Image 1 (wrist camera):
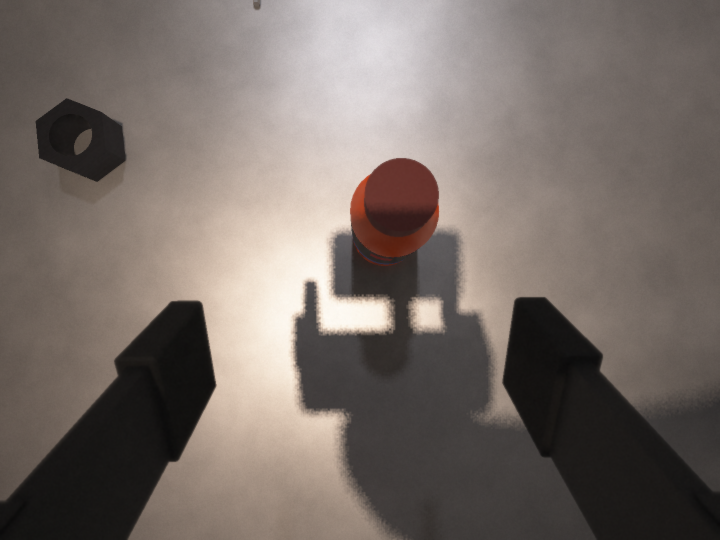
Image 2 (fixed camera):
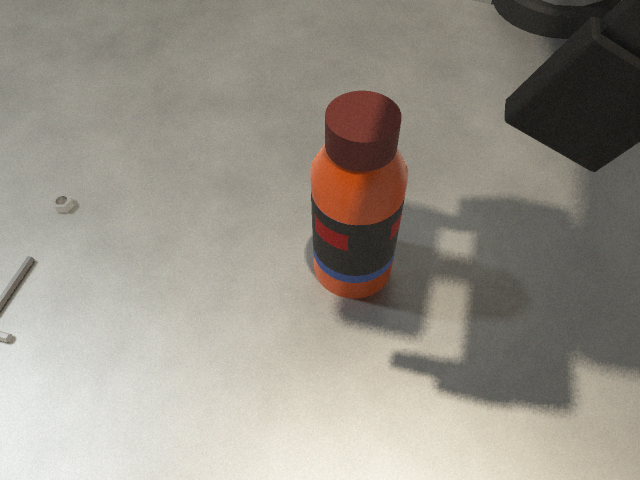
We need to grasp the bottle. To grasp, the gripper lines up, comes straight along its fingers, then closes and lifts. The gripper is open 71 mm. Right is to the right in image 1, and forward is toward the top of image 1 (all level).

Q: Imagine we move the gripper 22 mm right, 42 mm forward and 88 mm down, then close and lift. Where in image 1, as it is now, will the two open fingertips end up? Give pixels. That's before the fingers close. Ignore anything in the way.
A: (330, 229) and (483, 228)

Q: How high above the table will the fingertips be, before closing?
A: 64 mm

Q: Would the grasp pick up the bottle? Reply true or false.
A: true

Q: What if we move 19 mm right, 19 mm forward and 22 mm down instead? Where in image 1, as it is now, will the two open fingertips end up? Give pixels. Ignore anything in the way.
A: (305, 273) and (543, 270)
